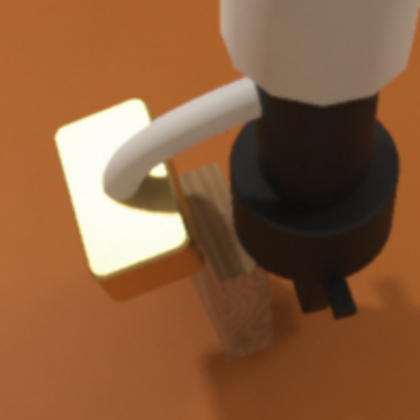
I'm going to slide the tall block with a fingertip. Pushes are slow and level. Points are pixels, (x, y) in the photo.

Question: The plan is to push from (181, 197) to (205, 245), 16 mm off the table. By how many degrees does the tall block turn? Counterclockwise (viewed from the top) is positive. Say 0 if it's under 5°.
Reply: 0
